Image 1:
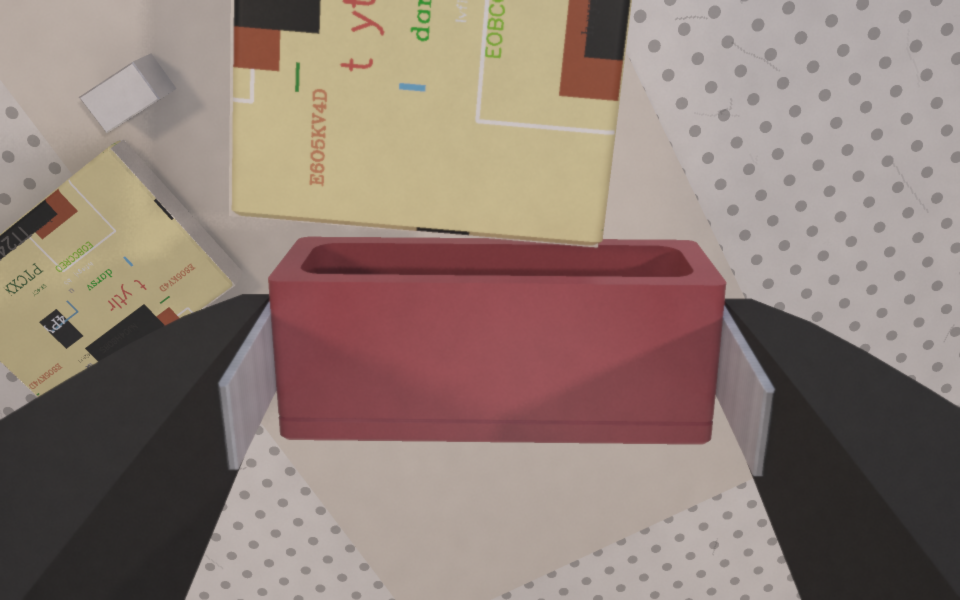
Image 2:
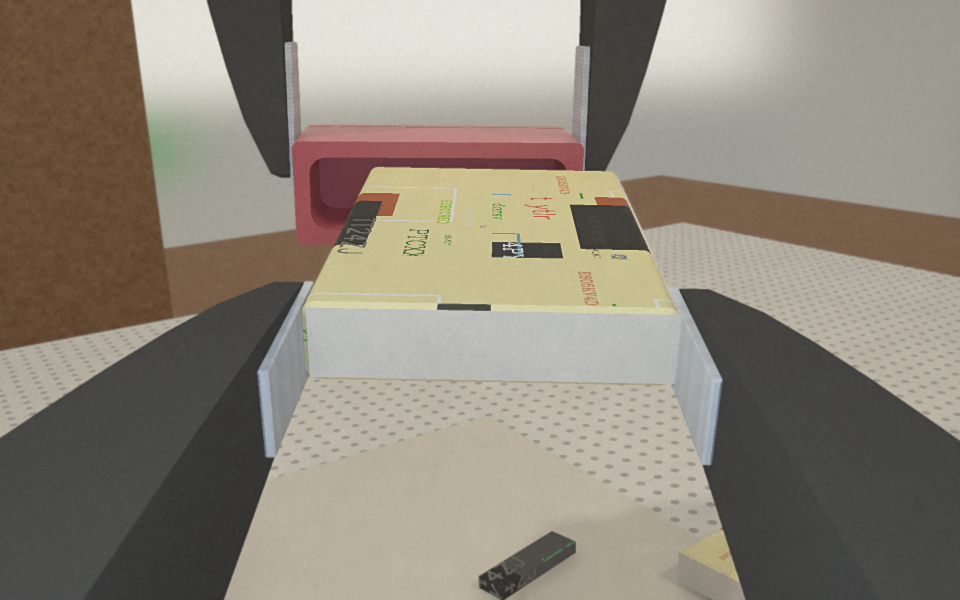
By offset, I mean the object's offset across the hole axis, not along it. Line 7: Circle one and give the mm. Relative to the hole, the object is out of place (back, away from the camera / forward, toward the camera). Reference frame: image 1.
Forward, toward the camera, 0.6 mm
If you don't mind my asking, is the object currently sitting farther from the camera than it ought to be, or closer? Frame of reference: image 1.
closer
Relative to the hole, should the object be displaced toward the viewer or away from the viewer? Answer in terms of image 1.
Away from the viewer
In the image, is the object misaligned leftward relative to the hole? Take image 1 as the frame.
Yes
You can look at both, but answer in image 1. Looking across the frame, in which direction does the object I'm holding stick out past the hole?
To the left.
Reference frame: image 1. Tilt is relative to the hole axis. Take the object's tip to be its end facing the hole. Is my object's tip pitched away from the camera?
No.
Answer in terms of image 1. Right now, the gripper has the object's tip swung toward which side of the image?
Left
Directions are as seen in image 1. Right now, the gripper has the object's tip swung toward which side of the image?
Left
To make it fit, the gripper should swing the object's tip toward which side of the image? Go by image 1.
Right
